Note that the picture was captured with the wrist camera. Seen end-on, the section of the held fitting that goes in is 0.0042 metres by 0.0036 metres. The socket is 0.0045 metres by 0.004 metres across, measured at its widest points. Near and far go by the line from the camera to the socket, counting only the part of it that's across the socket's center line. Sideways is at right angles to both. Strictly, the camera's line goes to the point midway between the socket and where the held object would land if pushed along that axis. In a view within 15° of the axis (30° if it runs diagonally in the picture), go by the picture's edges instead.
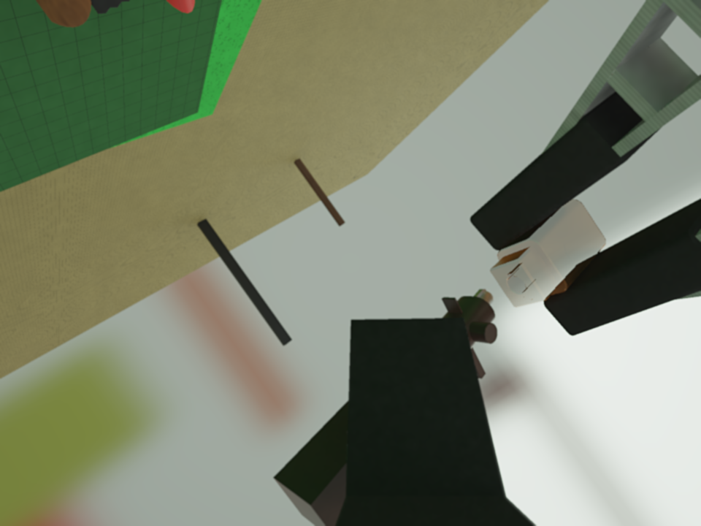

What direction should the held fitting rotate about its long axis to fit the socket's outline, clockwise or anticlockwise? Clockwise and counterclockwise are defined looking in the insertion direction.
Anticlockwise
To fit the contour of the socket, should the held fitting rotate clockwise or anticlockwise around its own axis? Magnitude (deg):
Anticlockwise, 17°
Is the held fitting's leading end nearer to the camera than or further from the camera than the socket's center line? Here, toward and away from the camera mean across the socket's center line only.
Further
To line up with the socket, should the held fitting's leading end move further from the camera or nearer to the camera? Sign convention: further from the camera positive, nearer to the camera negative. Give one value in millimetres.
-5.9
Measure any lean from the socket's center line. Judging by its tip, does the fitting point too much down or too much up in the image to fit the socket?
up
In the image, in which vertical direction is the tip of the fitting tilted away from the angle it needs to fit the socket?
Up
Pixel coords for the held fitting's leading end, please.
x=487, y=296
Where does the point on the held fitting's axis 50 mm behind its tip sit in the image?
x=323, y=489
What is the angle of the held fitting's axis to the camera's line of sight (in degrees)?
52°
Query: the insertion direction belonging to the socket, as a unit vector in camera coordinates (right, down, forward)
[0.70, -0.50, 0.51]
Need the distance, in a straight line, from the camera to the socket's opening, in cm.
10.0 cm
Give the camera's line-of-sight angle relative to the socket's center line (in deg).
47°
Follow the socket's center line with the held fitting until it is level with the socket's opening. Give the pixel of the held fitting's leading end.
x=492, y=290
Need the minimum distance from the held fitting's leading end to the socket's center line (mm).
6.4 mm
